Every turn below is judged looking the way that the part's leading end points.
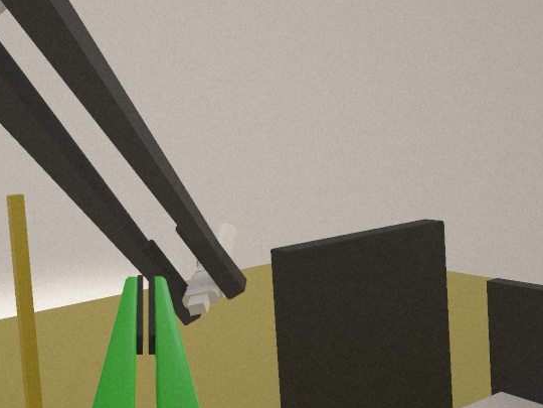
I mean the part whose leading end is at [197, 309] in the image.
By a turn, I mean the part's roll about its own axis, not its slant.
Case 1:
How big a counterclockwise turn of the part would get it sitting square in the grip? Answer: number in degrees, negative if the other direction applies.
-19.3
